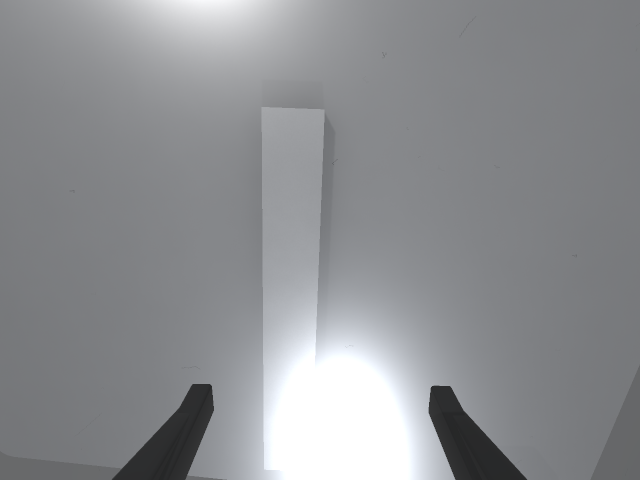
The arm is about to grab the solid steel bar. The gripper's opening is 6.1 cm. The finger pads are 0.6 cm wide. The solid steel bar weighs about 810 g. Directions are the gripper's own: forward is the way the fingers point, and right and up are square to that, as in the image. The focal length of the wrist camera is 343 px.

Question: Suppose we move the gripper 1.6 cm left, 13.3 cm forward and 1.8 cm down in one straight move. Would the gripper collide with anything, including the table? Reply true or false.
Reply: true

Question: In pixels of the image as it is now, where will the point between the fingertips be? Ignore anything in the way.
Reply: [298, 280]

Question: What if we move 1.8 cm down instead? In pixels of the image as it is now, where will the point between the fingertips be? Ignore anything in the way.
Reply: [320, 448]

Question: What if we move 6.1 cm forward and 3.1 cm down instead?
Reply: [321, 362]

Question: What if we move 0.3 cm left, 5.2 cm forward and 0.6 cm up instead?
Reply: [314, 299]

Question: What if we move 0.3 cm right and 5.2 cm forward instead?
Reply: [329, 313]
